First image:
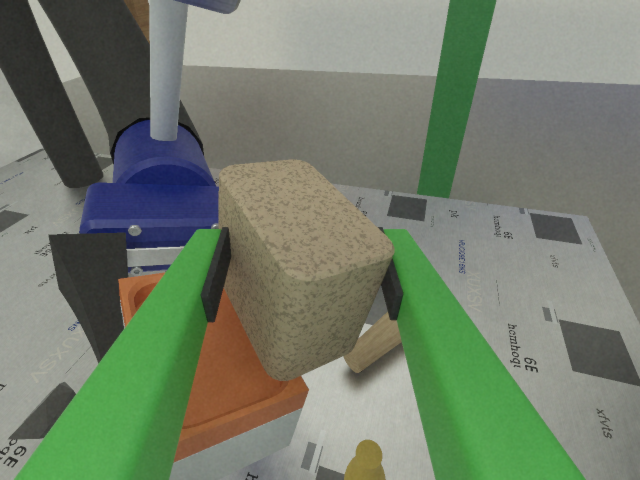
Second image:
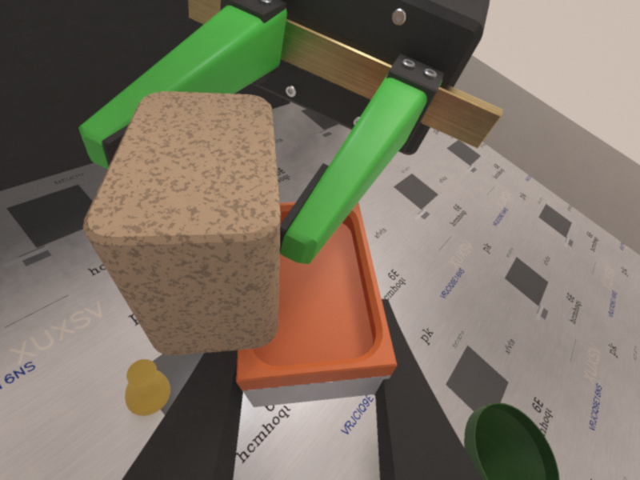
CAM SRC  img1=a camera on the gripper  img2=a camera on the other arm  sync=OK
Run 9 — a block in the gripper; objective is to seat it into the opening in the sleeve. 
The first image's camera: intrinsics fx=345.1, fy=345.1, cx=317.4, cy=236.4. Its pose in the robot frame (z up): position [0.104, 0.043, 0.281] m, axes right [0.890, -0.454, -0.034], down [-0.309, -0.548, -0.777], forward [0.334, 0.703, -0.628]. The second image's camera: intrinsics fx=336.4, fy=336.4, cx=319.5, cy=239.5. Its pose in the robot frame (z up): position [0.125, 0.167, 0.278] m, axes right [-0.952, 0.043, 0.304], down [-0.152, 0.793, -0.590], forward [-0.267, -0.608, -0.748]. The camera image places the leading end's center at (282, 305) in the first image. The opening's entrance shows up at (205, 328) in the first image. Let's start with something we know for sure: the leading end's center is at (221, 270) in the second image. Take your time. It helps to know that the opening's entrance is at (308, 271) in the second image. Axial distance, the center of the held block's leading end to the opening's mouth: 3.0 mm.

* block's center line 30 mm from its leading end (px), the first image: (296, 233)
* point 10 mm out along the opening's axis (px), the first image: (208, 303)
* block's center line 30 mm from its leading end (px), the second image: (205, 186)
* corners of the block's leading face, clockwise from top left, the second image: (180, 214), (269, 212), (275, 345), (152, 355)
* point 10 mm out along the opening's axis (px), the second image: (307, 251)
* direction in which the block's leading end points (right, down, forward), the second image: [-0.10, 0.67, 0.73]
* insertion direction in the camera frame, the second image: [-0.01, 0.61, 0.79]
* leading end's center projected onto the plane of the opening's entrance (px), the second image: (223, 276)
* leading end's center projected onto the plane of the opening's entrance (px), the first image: (280, 312)
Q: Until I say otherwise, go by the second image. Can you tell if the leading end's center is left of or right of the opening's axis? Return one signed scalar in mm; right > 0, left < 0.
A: -24
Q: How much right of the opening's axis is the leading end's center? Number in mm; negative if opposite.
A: -24
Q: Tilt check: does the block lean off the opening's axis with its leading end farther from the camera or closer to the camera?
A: closer
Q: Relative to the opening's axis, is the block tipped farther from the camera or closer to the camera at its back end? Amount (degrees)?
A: farther, 3 degrees
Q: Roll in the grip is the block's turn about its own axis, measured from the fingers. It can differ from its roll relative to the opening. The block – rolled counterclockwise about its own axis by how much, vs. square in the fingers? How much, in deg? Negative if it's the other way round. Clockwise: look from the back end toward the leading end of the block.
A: 29
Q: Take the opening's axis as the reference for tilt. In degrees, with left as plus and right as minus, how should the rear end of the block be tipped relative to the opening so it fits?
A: +6°
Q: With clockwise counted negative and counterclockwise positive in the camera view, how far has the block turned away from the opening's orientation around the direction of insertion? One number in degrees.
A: +2°
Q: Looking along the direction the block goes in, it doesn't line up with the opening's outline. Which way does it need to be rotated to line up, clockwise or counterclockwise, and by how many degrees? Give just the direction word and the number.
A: clockwise 2
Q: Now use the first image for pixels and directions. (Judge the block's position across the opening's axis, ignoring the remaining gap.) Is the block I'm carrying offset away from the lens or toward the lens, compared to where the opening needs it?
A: It's offset away from the lens.
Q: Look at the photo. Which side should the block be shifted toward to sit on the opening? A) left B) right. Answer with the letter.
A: A
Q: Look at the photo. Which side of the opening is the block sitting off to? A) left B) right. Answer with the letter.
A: B
